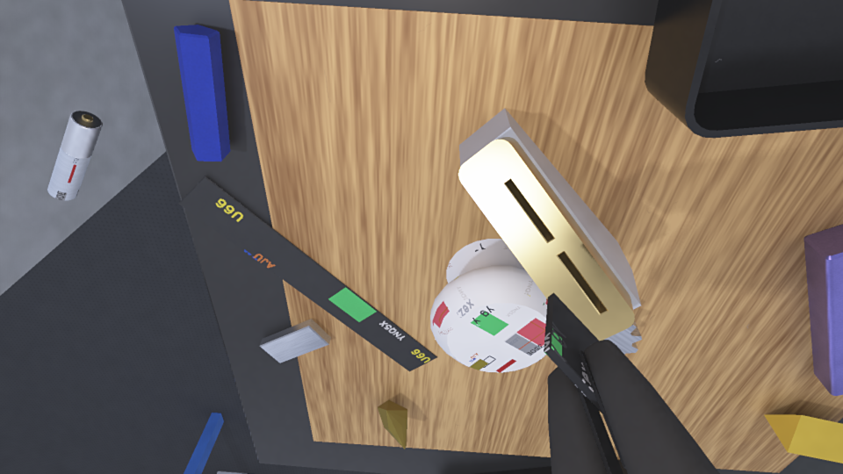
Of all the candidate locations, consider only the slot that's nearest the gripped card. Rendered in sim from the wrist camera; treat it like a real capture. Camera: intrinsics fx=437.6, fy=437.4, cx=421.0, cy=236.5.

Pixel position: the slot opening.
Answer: (582, 283)

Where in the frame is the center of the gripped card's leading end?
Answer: (581, 326)

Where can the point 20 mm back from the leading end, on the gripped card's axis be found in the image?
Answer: (585, 363)

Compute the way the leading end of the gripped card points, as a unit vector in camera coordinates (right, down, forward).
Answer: [0.30, -0.23, 0.93]

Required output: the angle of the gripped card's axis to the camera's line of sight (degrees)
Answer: 24

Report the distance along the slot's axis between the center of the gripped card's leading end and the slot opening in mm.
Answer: 30.6 mm

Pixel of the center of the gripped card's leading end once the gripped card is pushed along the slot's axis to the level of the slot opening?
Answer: (583, 285)

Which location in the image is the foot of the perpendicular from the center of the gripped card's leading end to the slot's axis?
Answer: (580, 324)

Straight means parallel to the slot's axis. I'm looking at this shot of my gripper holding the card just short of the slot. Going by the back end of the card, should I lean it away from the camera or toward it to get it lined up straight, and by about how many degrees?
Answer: Away from the camera, 2°

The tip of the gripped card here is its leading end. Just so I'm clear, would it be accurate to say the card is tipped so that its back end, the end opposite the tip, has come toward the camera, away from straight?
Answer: Yes

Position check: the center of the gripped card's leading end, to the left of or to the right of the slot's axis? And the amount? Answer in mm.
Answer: 0.3 mm right

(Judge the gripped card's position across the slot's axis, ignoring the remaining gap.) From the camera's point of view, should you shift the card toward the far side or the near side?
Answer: The near side

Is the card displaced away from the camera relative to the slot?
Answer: Yes

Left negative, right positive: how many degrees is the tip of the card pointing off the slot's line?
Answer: -3°

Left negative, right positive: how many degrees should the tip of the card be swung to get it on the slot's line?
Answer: 3°

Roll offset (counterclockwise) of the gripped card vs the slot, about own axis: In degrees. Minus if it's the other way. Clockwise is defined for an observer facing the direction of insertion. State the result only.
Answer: 7

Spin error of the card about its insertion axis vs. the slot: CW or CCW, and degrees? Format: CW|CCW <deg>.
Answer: CCW 7
